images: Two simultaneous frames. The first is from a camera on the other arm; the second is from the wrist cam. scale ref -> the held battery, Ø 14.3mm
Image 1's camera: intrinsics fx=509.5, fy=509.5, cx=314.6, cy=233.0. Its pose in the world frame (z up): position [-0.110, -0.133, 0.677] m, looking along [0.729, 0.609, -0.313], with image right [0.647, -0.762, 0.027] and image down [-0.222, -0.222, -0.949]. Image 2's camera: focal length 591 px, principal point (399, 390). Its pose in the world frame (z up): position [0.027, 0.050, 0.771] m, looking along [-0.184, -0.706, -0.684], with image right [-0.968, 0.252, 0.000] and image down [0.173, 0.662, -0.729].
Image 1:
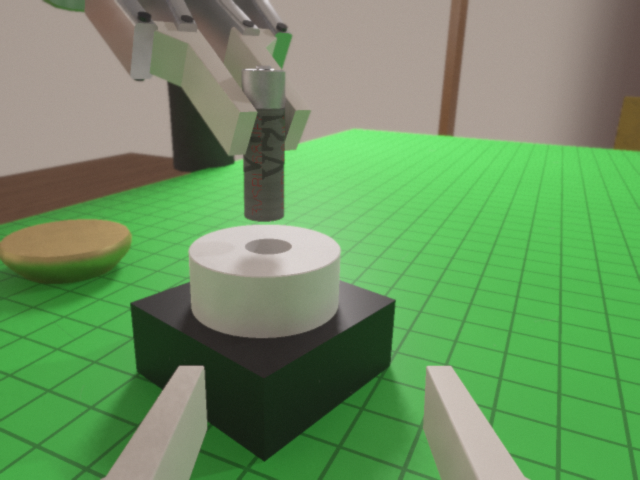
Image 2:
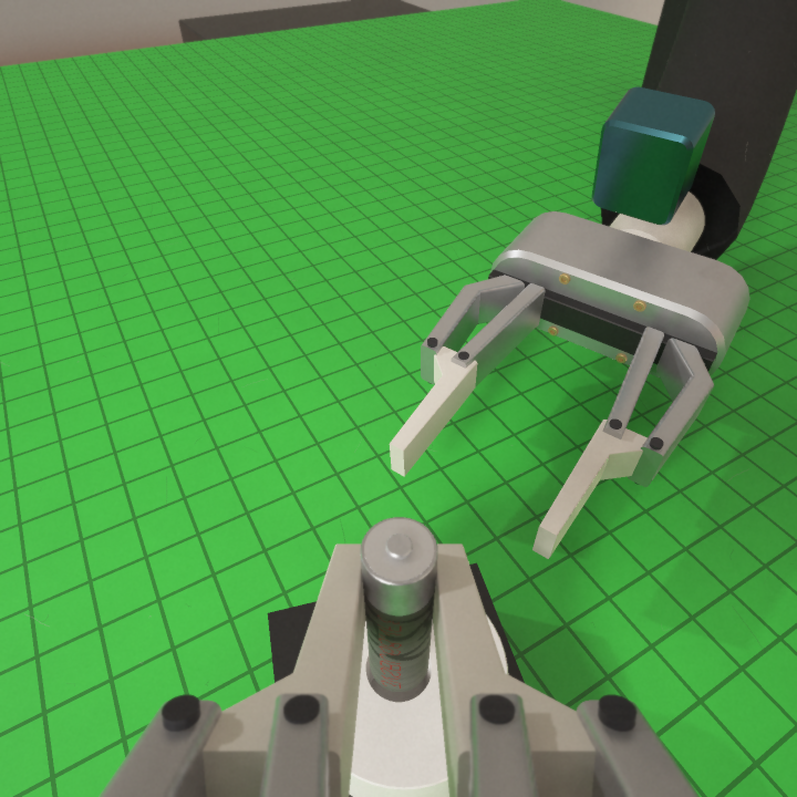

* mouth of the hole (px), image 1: (268, 246)
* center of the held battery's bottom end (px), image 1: (264, 216)
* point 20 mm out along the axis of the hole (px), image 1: (268, 191)
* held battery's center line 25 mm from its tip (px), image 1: (263, 146)
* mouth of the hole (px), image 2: (398, 666)
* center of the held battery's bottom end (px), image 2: (399, 661)
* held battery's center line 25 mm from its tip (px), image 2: (399, 612)
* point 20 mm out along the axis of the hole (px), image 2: (398, 631)
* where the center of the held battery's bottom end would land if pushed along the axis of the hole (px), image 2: (399, 678)
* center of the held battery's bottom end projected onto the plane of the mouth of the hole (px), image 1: (264, 243)
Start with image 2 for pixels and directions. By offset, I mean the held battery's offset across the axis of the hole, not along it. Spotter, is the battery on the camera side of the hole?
Yes
